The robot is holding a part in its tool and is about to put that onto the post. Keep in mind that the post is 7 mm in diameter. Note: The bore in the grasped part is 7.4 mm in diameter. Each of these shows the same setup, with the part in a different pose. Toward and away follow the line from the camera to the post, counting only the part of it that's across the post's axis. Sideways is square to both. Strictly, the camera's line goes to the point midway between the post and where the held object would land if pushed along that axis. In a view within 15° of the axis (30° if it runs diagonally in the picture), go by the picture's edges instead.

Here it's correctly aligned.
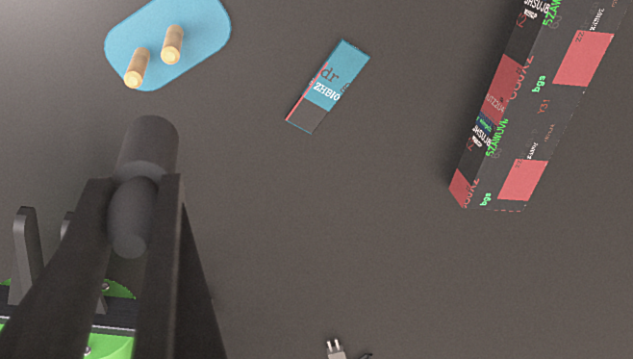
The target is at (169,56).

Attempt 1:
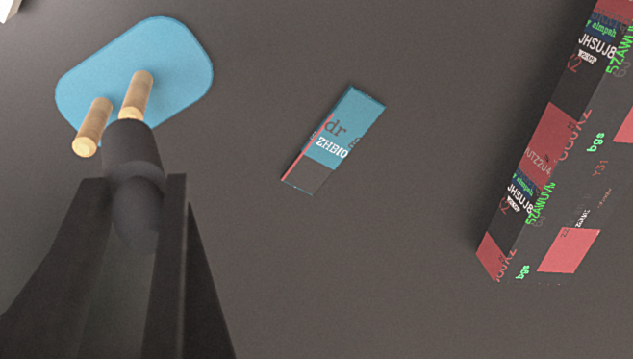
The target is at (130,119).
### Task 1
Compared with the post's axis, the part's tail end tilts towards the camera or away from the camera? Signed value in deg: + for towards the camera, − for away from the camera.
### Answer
6
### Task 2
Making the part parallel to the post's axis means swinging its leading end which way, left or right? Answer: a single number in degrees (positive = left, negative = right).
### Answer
-12

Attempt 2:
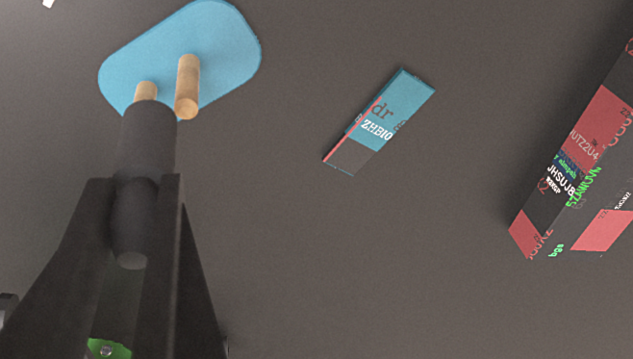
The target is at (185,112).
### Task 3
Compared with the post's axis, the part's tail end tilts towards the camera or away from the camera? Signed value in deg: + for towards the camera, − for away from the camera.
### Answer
-7
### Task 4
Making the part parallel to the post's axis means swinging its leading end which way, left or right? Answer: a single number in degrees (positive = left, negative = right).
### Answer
-1

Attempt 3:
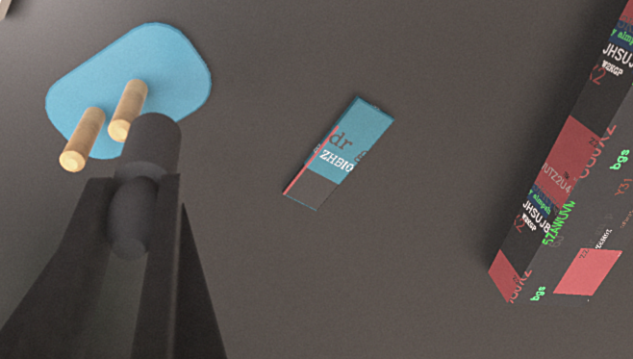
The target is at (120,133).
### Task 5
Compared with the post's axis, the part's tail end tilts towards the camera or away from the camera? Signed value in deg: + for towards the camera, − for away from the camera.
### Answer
-2
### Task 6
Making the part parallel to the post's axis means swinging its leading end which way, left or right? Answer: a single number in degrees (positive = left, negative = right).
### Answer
-1

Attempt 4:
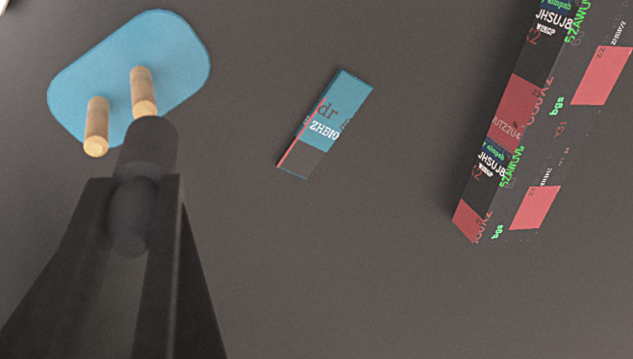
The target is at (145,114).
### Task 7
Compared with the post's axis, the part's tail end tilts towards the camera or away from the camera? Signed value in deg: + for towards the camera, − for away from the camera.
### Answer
0
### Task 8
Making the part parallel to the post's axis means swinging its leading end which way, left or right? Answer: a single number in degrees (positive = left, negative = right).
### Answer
10

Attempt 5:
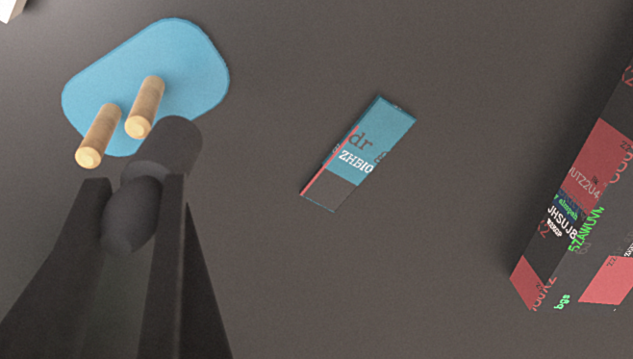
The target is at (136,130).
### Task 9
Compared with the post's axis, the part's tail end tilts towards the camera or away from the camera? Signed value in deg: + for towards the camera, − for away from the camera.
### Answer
-3
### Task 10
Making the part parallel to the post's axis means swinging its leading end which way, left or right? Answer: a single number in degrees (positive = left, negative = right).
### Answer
9

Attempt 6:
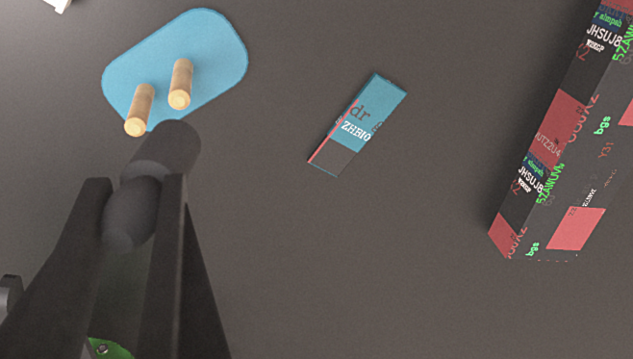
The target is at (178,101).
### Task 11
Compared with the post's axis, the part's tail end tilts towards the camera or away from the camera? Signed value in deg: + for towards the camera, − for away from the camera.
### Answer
1
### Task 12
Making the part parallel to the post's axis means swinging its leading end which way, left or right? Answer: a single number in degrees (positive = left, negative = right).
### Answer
12

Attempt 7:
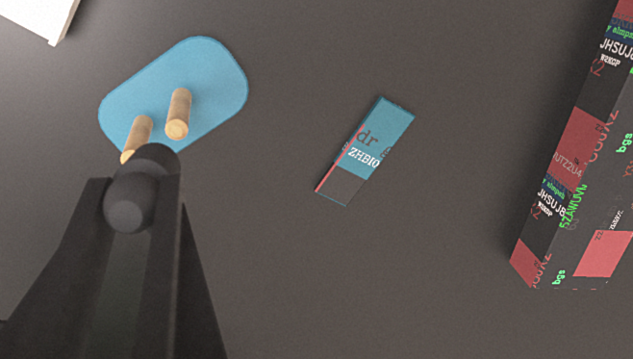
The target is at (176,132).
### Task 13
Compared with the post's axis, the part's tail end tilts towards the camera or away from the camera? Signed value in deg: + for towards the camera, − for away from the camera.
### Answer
16
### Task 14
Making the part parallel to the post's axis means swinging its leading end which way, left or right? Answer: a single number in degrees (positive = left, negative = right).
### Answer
4
